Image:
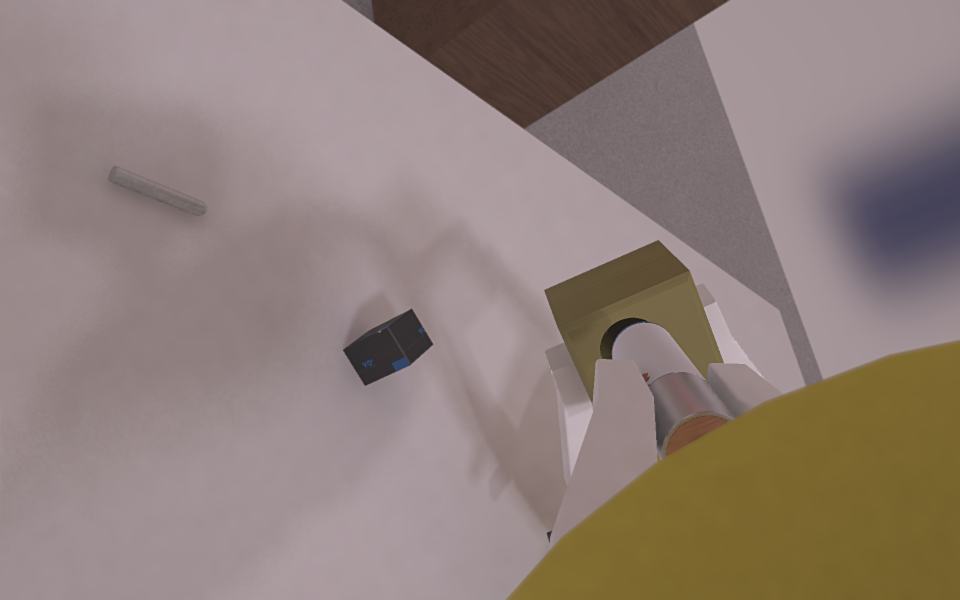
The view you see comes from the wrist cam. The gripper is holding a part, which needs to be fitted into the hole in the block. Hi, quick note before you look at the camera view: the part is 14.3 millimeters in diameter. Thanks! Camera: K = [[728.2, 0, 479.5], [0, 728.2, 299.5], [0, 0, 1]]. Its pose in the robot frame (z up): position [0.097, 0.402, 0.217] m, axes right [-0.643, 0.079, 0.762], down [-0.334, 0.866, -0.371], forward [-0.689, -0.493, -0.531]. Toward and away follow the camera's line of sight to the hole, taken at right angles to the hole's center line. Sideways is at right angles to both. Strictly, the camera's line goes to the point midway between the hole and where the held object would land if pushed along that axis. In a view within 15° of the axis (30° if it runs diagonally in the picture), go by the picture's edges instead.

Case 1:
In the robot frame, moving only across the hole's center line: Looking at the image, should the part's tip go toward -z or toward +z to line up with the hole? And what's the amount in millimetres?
-z, 2.4 mm

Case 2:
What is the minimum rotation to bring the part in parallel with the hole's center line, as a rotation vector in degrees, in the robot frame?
[-2, -1, 5]

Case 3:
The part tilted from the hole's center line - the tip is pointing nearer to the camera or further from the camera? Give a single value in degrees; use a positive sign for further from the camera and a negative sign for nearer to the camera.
5

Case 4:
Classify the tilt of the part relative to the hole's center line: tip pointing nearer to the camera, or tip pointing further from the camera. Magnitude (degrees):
further, 5°

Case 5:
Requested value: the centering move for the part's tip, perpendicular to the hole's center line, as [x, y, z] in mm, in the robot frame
[-8.8, 7.2, -2.4]

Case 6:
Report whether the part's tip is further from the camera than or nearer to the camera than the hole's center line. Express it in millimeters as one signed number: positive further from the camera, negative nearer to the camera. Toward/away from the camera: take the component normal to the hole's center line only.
-11.4

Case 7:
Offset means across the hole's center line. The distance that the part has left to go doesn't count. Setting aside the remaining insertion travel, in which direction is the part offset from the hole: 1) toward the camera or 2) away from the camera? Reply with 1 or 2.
1
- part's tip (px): (642, 350)
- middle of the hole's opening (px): (630, 346)
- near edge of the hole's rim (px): (616, 322)
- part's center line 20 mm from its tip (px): (662, 383)
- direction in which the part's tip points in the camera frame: [0.01, -0.26, 0.96]

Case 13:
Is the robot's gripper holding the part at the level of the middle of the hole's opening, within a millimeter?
no
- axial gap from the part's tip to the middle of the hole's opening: 27.4 mm
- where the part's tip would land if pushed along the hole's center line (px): (617, 309)
